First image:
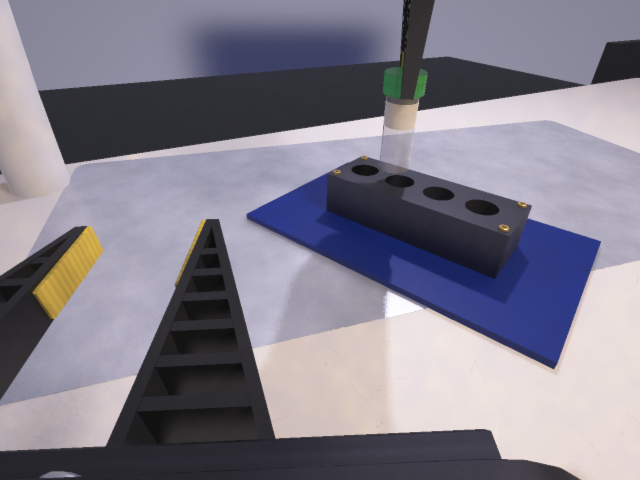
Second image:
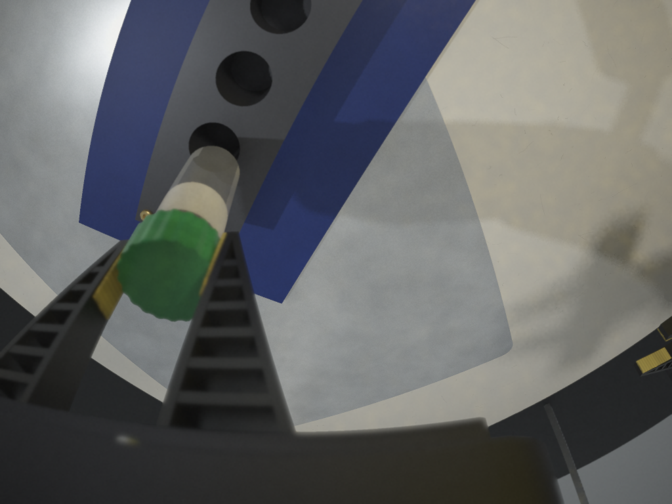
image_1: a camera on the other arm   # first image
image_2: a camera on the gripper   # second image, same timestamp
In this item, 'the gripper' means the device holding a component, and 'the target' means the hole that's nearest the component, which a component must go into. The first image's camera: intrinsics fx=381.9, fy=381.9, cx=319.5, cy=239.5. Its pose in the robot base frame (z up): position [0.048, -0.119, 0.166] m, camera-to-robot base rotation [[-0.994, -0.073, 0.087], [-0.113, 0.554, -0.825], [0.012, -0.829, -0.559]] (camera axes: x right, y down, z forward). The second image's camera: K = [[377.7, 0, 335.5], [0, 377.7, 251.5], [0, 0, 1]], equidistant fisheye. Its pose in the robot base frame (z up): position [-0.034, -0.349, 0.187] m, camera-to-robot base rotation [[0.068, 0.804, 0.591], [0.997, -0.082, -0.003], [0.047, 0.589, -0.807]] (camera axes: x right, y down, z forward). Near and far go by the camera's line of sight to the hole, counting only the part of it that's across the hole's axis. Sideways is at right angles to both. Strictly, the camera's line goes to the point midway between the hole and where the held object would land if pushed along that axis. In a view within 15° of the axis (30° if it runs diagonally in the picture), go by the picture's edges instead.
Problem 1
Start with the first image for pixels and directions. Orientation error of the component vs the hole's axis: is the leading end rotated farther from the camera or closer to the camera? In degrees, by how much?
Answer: Farther, 3 degrees
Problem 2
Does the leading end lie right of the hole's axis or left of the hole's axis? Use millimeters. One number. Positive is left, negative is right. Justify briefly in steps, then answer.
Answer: Leading end at (393, 168), hole at (399, 181)
Gap along the axis ≈ 10.8 mm
Pushed straight in, it lands at (391, 181)
Its miss has a component of 7.7 px left
Scale that way ≈ 1.31 px/mm
Offset = 7.7 / 1.31 = 5.9 mm
Final answer: +5.9
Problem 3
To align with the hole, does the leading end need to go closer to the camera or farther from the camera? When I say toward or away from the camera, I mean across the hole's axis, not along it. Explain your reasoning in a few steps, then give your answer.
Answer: The first image: leading end at (393, 168), hole at (399, 181)
The second image: leading end at (212, 170), hole at (213, 147)
Let g be the gap along the axis, d the offset away from the first image's camera, and s the offset to the right in the first image
s ≈ -5.9 mm
In the first image it looks 9.1 mm out along the axis: 0.91 g + 0.41 d = 9.1
In the second image it looks 4.9 mm across the axis (right is positive): -0.79 d - 0.62 s = 4.9
Solving: g = 10.7 mm, d = -1.6 mm
Final answer: Farther
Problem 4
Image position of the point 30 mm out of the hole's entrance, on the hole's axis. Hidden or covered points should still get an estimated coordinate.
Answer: (404, 143)
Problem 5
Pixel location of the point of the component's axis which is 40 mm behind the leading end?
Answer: (400, 116)
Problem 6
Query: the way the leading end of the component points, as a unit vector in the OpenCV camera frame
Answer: [0.00, 0.80, 0.60]
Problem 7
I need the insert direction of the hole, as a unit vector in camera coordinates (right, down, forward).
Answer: [-0.01, 0.83, 0.56]
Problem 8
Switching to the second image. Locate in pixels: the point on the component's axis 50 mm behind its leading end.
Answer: (183, 240)
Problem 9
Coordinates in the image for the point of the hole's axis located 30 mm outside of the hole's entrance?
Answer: (194, 177)
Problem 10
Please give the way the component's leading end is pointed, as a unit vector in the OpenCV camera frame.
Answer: [-0.10, -0.59, 0.80]
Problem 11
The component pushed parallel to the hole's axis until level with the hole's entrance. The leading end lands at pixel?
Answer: (218, 160)
